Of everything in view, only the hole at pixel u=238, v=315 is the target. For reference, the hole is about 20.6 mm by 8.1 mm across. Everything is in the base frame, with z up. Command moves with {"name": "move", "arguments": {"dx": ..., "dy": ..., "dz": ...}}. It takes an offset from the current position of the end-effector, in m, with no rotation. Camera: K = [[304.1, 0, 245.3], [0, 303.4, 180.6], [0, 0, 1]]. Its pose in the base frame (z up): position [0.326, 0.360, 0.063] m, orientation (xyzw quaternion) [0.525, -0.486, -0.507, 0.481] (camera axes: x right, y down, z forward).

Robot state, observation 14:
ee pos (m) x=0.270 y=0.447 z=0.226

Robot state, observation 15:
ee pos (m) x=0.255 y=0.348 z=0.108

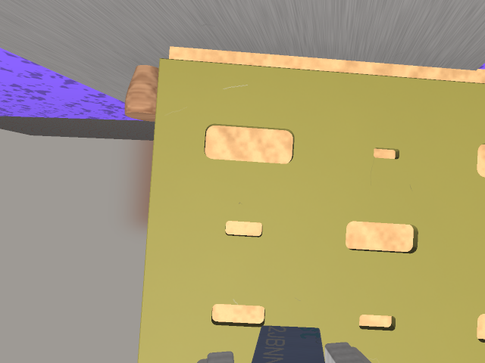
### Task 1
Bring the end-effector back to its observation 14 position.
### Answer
{"name": "move", "arguments": {"dx": 0.015, "dy": 0.099, "dz": 0.118}}
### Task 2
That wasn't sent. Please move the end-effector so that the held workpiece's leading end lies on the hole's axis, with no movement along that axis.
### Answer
{"name": "move", "arguments": {"dx": 0.000, "dy": 0.016, "dz": 0.005}}
